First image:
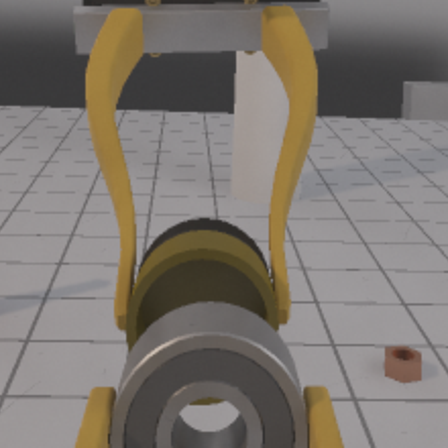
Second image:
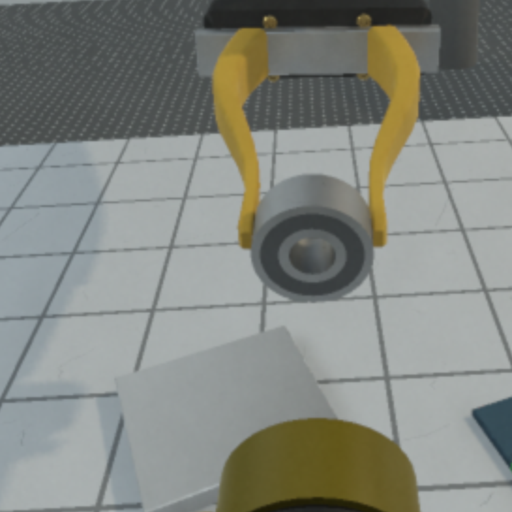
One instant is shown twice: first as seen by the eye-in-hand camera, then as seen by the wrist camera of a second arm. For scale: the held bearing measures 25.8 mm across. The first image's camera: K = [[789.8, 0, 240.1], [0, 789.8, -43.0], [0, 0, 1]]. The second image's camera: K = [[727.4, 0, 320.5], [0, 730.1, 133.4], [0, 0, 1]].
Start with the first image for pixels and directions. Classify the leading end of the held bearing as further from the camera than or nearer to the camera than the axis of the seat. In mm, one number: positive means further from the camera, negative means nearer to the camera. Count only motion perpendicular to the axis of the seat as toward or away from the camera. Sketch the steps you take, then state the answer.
The first image: leading end at (209, 395), seat at (202, 326)
The second image: leading end at (312, 256), seat at (318, 487)
Let g be the gap along the axis, d the offset away from the first image's camera, and s the offset to the right in the first image
s ≈ 1.4 mm
In the first image it looks 8.9 mm out along the axis: 0.37 g + 0.93 d - 0.01 s = 8.9
In the second image it looks 43.1 mm out along the axis: 0.8 g - 0.6 d - 0.02 s = 43.1
Solving: g = 47.1 mm, d = -9.1 mm
Answer: -9.1
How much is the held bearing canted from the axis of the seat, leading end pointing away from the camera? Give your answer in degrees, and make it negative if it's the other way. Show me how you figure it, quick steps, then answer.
If it were straight, the held bearing would be seen about 26° from end-on
It's seen about 23° from end-on
Its back end leans 26 - 23 = 3° nearer to the camera, so its leading end points further from the camera
Answer: 3
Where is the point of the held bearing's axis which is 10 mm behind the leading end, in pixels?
(209, 430)
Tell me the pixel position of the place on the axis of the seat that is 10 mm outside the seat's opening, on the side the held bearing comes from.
(201, 348)
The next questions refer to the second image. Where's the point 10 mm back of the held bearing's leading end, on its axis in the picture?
(313, 226)
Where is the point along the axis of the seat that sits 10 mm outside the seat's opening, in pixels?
(318, 434)
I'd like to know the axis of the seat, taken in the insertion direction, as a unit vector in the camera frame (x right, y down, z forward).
[0.00, 0.46, -0.89]
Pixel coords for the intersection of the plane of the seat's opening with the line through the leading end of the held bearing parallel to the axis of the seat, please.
(307, 446)
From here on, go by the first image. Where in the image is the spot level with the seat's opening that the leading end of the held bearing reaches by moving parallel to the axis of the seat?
(210, 279)
